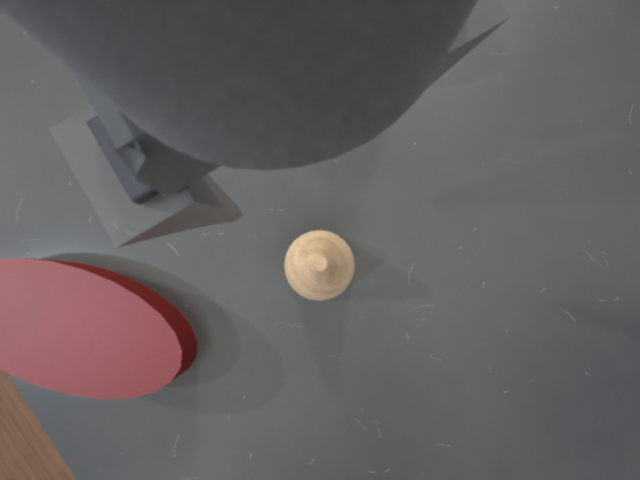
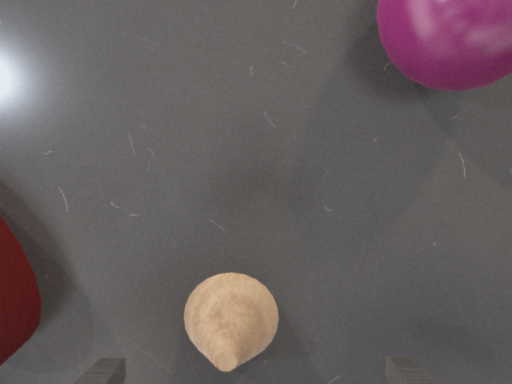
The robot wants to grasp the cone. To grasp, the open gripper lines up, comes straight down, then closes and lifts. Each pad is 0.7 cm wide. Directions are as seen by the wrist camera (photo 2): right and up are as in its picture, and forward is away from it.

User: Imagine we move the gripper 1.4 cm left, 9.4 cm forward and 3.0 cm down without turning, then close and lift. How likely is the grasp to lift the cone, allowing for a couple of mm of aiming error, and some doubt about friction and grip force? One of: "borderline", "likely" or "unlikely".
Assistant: borderline
